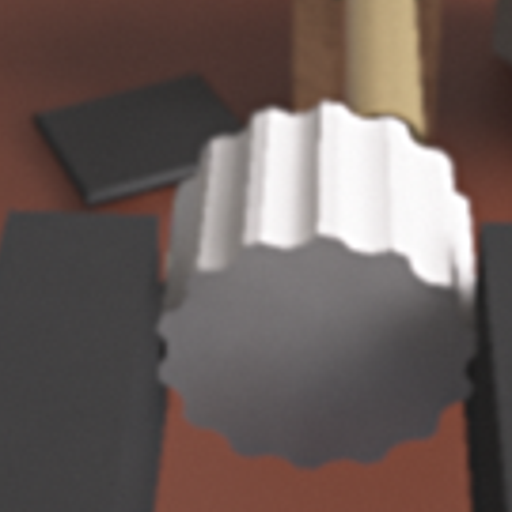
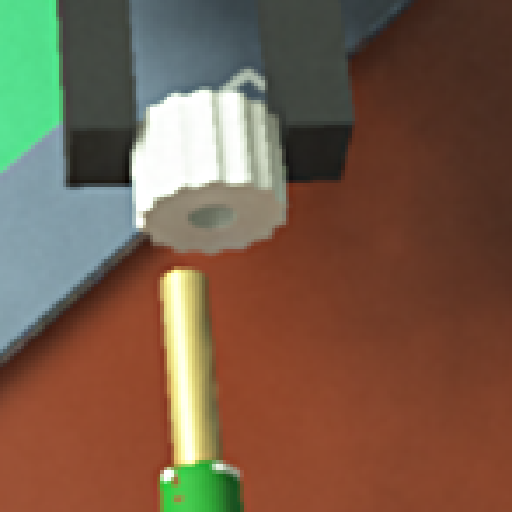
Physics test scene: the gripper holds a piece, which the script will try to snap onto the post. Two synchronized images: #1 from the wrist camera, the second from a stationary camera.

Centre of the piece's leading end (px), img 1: [320, 225]
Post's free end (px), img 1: [381, 147]
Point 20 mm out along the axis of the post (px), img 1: [386, 317]
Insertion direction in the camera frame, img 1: [0.03, -0.48, 0.87]
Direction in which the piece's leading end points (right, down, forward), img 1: [0.02, -0.48, 0.88]
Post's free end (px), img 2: [185, 281]
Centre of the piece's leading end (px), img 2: [212, 217]
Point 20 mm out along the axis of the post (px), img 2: [175, 158]
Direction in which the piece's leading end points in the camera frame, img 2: [0.04, 0.82, -0.57]
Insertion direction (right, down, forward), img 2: [0.04, 0.82, -0.57]
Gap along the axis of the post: 10.1 mm
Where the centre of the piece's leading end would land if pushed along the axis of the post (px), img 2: [218, 280]
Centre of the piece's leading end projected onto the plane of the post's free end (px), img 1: [322, 145]
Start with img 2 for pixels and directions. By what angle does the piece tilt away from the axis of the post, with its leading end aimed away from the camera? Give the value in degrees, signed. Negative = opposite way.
0
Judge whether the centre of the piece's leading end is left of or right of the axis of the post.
Right
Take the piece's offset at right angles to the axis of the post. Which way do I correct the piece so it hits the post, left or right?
left
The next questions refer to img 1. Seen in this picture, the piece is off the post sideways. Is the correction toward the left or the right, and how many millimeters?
Toward the right, 4.6 mm
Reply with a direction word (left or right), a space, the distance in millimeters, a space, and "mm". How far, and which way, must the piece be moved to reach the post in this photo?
right 4.6 mm
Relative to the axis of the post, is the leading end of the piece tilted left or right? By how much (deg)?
0°
